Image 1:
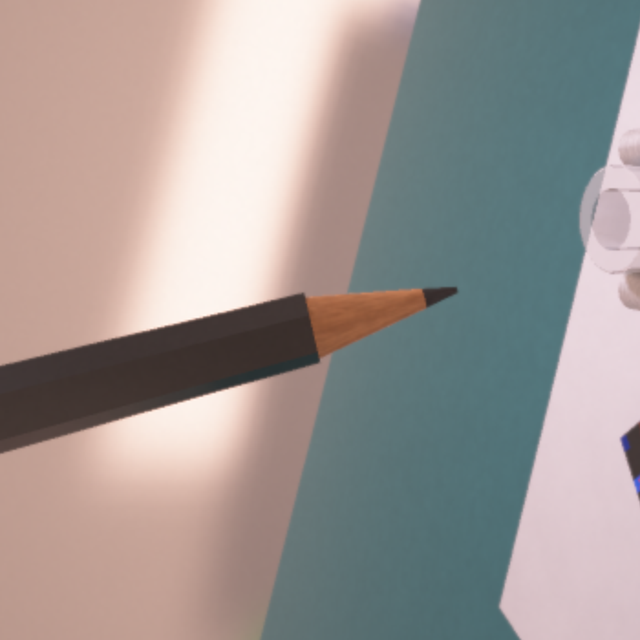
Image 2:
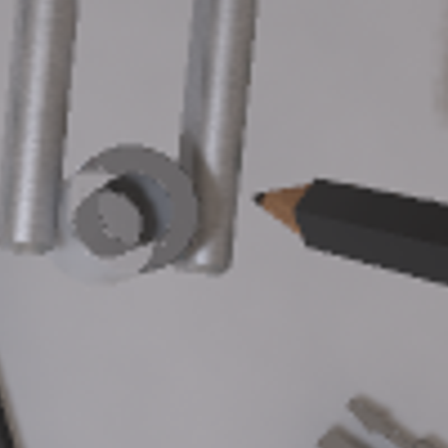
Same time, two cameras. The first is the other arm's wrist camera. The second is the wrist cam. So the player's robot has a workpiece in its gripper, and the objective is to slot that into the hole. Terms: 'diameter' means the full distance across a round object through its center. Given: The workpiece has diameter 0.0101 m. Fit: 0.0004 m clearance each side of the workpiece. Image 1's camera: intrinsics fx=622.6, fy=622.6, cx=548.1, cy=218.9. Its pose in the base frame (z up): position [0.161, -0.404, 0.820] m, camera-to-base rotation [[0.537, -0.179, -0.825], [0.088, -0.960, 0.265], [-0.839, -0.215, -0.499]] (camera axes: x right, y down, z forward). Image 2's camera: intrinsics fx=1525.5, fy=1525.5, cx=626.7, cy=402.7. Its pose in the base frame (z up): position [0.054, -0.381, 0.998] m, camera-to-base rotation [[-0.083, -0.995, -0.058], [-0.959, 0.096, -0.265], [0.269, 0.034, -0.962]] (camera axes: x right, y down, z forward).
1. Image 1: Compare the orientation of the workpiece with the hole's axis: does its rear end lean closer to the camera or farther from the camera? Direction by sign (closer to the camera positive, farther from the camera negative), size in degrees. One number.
-11
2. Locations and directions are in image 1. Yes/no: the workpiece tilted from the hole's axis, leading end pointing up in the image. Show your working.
Leading end at (456, 289)
50 mm back along its center line: (57, 394)
If it were straight, that would be at (25, 318)
The difference has a component of 88.3 px down in the image
At about 8.91 px/mm, that's 88.3 / 8.91 = 9.9 mm
Its rear end leans asin(9.9 / 50) = 11° that way, so its leading end points up in the image
So: yes
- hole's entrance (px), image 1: (610, 219)
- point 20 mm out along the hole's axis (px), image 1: (511, 219)
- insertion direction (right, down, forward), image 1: [0.84, 0.00, 0.55]
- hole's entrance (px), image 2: (135, 209)
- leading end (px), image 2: (255, 198)
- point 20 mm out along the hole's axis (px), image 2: (162, 194)
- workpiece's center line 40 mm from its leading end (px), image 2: (406, 233)
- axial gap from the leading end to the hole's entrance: 29.4 mm
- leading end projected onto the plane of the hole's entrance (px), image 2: (206, 218)
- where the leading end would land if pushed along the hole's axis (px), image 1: (610, 279)
